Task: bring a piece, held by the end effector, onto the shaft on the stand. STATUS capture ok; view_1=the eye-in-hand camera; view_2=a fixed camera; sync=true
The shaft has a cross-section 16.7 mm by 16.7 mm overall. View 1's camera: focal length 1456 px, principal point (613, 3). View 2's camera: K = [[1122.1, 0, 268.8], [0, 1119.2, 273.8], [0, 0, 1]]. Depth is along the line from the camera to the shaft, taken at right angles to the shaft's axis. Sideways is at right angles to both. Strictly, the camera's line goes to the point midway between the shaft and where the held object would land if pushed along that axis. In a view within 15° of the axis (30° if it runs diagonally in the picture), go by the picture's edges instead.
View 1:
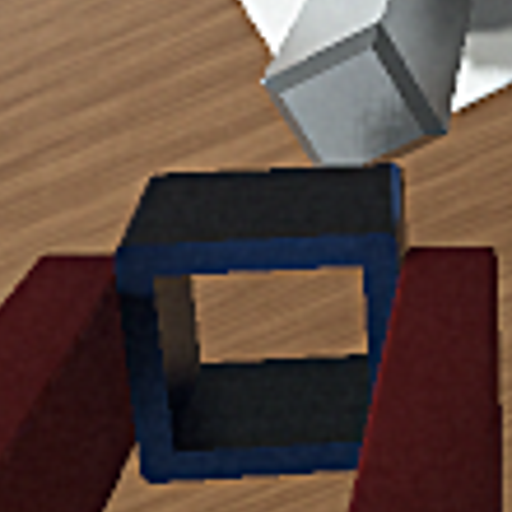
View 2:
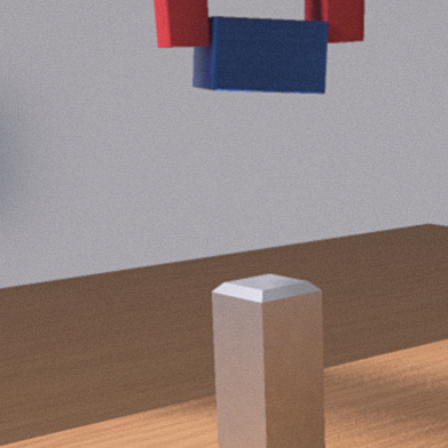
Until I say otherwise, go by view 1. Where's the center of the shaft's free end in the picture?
(352, 114)
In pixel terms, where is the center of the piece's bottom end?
(285, 279)
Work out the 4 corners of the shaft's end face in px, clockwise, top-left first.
(279, 93), (371, 47), (423, 134), (333, 179)
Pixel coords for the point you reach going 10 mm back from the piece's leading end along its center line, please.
(272, 334)
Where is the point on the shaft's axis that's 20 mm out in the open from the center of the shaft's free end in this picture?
(327, 183)
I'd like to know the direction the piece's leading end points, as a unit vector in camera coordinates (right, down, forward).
[-0.10, -0.32, 0.94]
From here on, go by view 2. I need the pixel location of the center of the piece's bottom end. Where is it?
(256, 90)
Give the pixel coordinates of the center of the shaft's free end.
(266, 281)
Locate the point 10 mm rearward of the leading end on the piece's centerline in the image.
(258, 41)
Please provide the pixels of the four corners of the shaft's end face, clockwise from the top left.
(224, 282), (269, 274), (308, 281), (262, 290)
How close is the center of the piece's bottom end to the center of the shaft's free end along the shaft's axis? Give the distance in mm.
40.5 mm
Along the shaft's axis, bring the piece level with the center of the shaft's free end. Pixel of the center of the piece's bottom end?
(262, 282)
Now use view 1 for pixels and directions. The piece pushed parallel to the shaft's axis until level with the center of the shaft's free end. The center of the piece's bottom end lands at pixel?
(345, 117)
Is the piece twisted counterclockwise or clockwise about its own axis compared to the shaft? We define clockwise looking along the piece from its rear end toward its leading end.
Clockwise
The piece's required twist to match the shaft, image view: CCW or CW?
CCW
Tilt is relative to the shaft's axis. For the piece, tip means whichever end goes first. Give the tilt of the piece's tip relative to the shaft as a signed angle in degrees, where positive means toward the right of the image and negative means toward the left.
-4°
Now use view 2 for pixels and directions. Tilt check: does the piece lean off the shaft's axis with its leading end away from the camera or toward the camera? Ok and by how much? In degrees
0°
